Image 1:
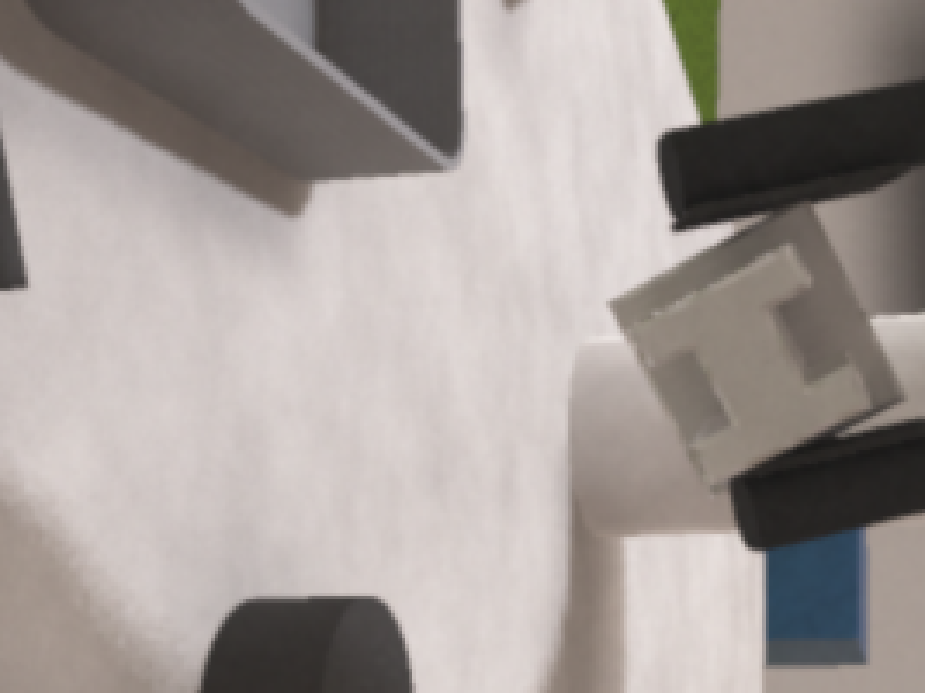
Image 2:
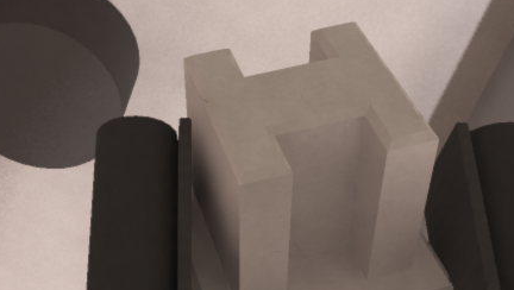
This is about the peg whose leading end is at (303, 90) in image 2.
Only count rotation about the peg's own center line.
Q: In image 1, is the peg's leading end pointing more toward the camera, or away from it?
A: Toward
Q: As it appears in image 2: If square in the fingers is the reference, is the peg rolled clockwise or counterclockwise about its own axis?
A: Counterclockwise
